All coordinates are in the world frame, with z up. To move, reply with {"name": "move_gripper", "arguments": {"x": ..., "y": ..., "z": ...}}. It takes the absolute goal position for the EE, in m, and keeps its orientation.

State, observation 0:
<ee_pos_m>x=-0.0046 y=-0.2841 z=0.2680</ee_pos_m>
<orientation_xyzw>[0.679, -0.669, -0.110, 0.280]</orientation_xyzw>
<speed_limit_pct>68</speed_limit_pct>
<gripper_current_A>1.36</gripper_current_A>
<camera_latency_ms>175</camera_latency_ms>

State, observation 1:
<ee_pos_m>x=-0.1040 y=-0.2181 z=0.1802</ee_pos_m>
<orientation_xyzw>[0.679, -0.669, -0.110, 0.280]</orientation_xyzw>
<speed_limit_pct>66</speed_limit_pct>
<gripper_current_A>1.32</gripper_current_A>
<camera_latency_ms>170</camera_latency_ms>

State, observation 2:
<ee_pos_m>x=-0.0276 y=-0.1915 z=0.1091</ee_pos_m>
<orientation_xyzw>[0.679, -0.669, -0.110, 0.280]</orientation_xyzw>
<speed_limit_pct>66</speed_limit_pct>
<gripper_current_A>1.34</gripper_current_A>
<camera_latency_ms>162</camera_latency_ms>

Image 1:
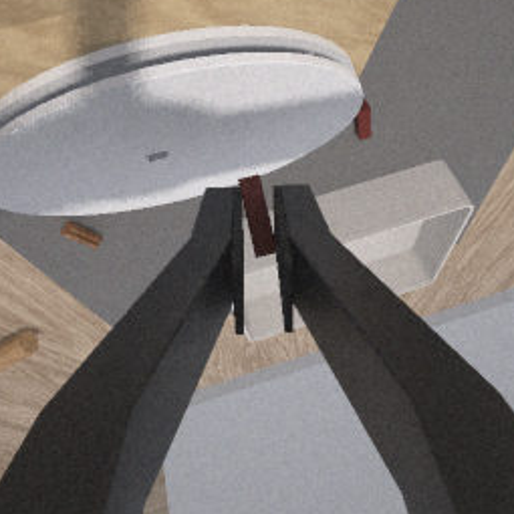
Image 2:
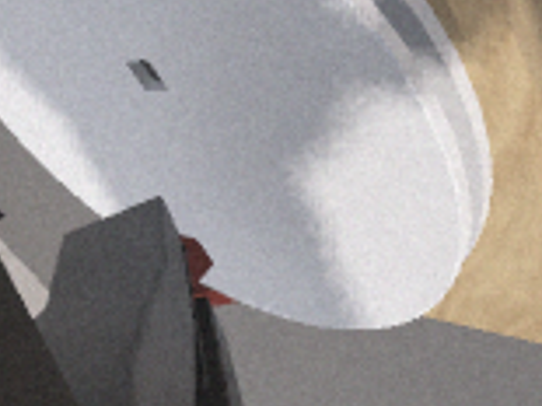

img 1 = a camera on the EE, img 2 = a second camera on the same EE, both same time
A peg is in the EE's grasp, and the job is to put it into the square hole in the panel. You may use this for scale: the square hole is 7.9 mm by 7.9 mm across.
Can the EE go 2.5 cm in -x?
{"name": "move_gripper", "arguments": {"x": -0.0526, "y": -0.1915, "z": 0.1091}}
